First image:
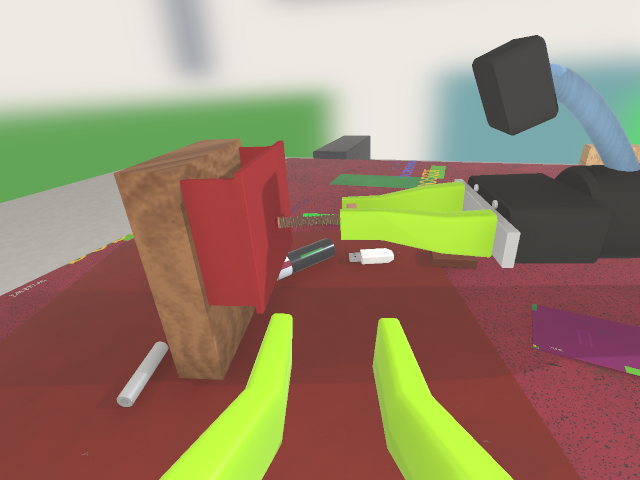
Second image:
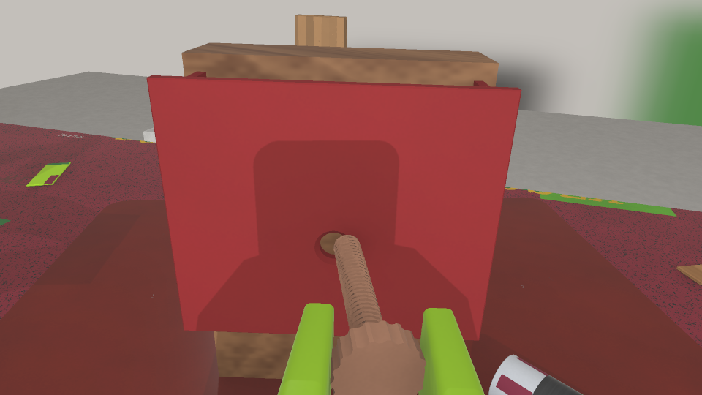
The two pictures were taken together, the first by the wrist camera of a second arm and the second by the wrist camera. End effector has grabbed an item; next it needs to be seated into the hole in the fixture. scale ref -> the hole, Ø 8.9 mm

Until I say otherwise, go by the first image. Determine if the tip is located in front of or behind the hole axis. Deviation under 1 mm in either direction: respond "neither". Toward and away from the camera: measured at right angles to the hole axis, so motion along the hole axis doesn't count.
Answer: behind
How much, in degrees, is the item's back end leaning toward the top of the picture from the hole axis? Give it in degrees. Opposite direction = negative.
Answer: +3.6
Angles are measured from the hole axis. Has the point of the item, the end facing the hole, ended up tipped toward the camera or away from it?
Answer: Toward the camera
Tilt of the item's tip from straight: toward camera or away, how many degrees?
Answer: Toward, 8.3°
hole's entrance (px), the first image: (276, 226)
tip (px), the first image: (278, 222)
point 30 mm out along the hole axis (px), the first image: (321, 226)
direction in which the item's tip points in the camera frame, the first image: [-1.00, 0.07, -0.02]
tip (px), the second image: (346, 245)
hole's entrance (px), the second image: (333, 248)
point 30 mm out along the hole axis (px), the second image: (326, 311)
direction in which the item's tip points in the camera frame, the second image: [-0.14, -0.40, 0.90]
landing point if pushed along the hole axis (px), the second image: (346, 244)
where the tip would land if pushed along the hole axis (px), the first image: (277, 222)
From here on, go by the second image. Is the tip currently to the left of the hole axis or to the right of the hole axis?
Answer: right
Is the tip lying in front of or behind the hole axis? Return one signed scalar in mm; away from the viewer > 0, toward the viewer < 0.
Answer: -1.6
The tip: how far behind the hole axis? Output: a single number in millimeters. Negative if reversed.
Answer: -1.6
